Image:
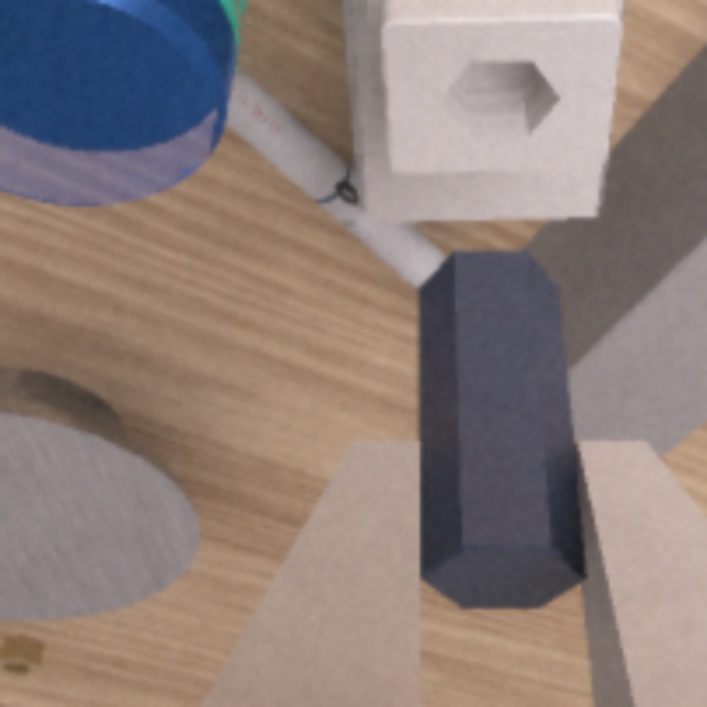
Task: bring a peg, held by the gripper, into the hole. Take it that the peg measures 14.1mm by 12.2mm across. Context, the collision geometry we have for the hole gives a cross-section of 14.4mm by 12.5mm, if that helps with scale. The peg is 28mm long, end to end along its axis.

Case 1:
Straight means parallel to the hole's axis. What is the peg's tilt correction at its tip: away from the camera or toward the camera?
The tip needs 3.2° away from the camera.

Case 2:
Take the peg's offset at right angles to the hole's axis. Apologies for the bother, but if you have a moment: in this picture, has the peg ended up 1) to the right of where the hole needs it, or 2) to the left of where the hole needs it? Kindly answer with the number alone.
2

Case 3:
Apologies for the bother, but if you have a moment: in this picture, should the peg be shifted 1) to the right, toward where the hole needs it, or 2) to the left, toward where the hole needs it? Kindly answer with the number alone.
1

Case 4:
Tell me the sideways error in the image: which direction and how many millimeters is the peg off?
Left, 3 mm

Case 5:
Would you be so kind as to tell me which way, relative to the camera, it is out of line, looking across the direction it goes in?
Away from the camera

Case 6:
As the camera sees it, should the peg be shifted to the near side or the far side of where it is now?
the near side
